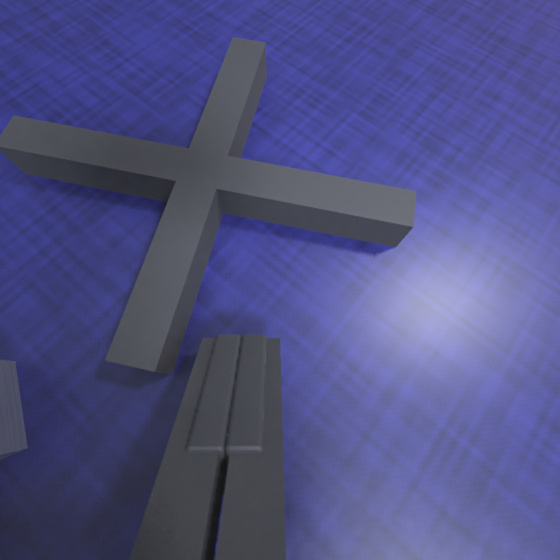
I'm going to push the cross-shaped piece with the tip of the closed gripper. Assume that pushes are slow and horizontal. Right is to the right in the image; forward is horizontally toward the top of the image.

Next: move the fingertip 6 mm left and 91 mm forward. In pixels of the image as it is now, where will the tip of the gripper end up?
(237, 138)

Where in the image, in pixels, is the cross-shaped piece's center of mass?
(206, 182)

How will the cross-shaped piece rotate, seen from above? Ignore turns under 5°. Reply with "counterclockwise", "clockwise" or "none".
counterclockwise
